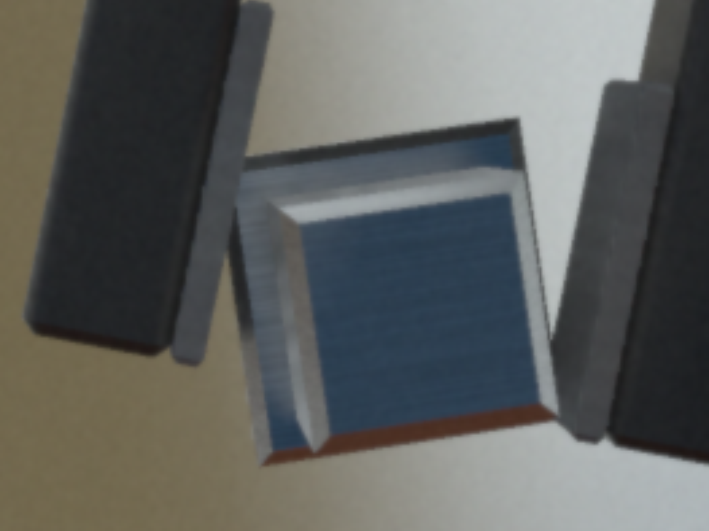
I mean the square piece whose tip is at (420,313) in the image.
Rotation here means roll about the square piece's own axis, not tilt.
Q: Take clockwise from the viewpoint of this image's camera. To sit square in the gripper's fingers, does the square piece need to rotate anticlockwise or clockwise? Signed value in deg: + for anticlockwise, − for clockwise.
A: -20
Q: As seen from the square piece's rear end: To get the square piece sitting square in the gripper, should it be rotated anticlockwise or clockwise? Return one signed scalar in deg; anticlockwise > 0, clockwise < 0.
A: 20
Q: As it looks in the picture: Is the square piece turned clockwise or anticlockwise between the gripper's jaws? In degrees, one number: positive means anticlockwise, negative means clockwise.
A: 20
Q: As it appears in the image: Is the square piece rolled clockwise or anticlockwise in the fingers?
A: Anticlockwise
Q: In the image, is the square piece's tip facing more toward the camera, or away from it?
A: Toward
